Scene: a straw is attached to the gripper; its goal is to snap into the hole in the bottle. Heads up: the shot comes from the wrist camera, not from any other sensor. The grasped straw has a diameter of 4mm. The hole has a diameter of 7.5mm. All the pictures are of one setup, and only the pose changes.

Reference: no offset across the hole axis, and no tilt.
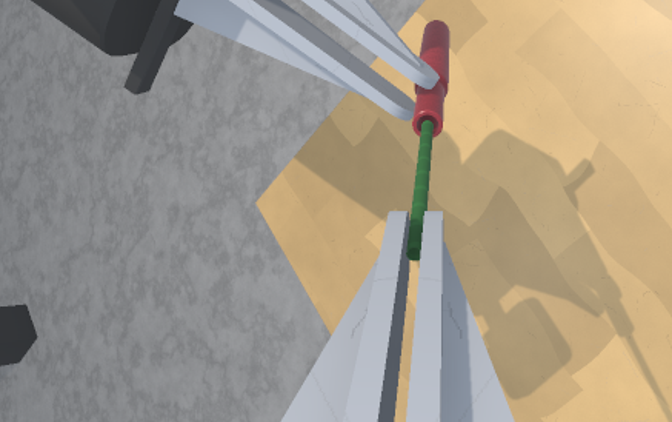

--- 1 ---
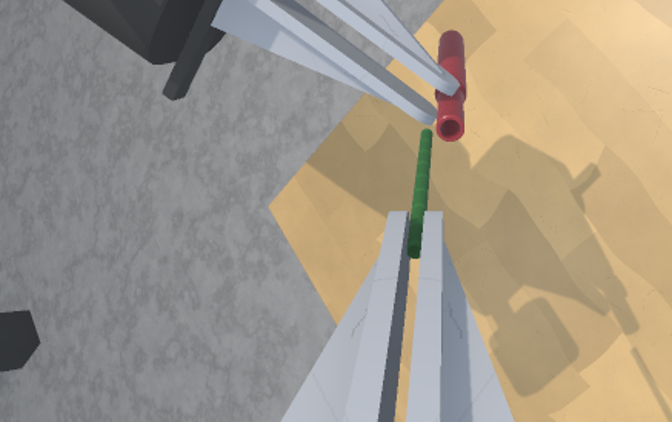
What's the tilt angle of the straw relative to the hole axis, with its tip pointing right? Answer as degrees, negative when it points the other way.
0
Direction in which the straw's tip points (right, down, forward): [0.02, -0.48, 0.88]

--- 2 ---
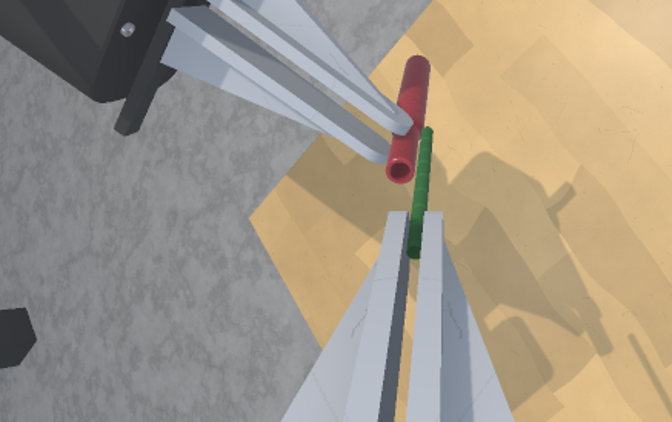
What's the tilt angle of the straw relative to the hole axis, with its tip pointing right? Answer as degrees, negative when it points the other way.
0
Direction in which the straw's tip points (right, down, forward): [0.02, -0.49, 0.87]

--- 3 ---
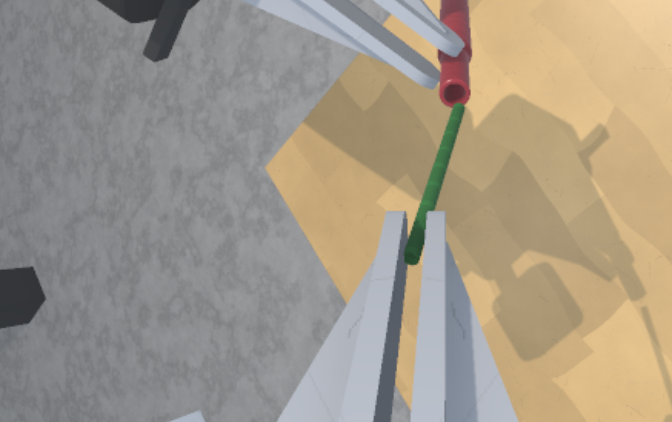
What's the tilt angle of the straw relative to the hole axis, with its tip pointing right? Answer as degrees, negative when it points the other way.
9
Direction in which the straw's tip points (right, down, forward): [0.18, -0.61, 0.77]

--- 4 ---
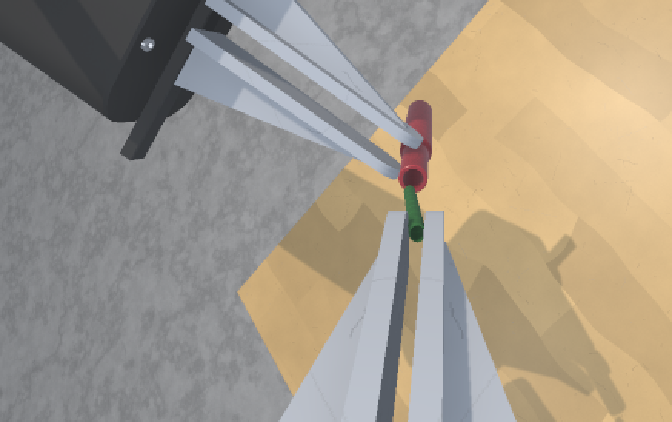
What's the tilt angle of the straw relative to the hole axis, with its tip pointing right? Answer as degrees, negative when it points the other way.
-2
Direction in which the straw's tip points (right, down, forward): [-0.08, -0.15, 0.99]

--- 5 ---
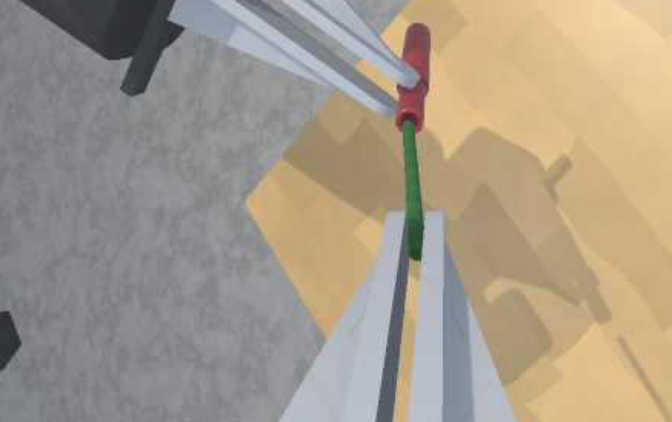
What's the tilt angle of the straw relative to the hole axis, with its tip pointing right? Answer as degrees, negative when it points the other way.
-4
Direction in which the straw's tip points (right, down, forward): [-0.08, -0.52, 0.85]
